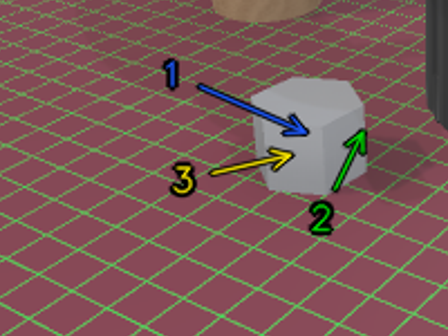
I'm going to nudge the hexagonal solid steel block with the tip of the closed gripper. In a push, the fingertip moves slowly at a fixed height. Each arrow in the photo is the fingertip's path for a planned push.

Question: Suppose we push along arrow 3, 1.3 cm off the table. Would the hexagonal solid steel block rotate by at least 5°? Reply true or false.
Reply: true
